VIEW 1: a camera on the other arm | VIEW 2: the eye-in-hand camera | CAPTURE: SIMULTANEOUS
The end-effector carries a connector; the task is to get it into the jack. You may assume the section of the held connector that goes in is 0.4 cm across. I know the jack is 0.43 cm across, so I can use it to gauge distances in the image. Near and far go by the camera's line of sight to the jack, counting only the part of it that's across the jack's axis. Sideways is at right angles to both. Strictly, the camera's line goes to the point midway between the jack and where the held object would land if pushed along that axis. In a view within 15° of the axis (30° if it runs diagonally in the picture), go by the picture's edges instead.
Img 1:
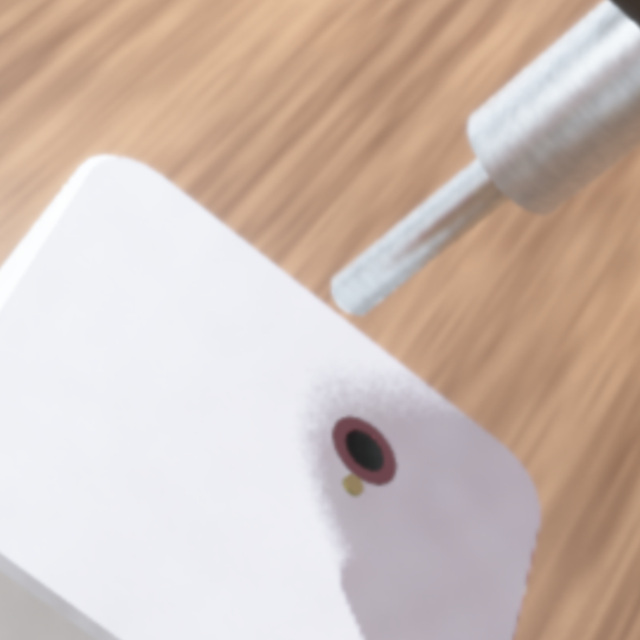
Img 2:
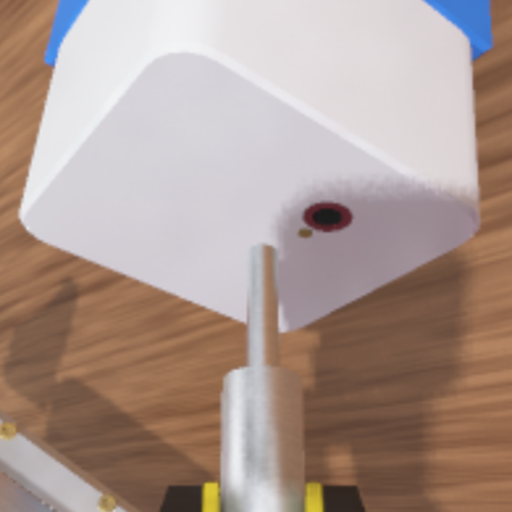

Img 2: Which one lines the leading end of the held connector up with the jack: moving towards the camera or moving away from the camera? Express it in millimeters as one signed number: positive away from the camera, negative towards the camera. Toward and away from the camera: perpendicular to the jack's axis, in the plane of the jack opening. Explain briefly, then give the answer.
Img 2: tip at (262, 248), jack at (327, 217)
Img 1: tip at (344, 298), jack at (364, 450)
Let g be the gap along the axis, d the offset away from img 2's camera, and s the offset to the right in img 2
s ≈ -8.4 mm
In img 2 it looks 4.2 mm out along the axis: 0.82 g + 0.58 d + 0.03 s = 4.2
In img 1 it looks 6.6 mm out along the axis: 0.81 g - 0.32 d + 0.49 s = 6.6
Solving: g = 10.4 mm, d = -7.1 mm
So: 7.1

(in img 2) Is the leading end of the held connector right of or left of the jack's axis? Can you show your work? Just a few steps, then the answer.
Tip at (262, 248), jack at (327, 217)
Gap along the axis ≈ 10.4 mm
Pushed straight in, it lands at (268, 181)
Its miss has a component of 61.5 px left
Scale that way ≈ 7.31 px/mm
Offset = 61.5 / 7.31 = 8.4 mm
So: left

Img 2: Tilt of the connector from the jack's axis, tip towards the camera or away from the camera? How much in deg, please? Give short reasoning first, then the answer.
Tip at (262, 248)
30 mm back along its center line: (262, 481)
If it were straight, that would be at (243, 478)
The difference has a component of 2.2 px away from the camera
At about 2.47 px/mm, that's 2.2 / 2.47 = 0.9 mm
Its back end leans asin(0.9 / 30) = 2° that way, so its tip points towards the camera
So: 2 degrees towards

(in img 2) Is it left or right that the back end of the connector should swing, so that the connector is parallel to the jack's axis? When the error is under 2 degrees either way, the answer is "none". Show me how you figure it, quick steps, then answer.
Tip at (262, 248)
30 mm back along its center line: (262, 481)
If it were straight, that would be at (243, 478)
The difference has a component of 19.2 px right
At about 8.95 px/mm, that's 19.2 / 8.95 = 2.1 mm
Its back end leans asin(2.1 / 30) = 4° that way, so its tip points left
So: left
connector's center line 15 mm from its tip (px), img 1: (483, 186)
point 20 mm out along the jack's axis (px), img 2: (321, 345)
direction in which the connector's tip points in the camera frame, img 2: [0.00, -0.92, 0.38]
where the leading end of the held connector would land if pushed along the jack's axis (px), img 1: (268, 370)

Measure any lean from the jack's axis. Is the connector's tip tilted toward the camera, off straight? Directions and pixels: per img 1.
Yes.

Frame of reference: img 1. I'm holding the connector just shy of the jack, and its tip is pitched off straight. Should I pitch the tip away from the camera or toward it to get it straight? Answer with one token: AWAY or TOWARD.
AWAY

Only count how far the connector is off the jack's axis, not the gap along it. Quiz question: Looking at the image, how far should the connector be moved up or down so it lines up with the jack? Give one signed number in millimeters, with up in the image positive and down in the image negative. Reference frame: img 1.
-10.7 mm

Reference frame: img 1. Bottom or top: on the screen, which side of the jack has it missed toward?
top
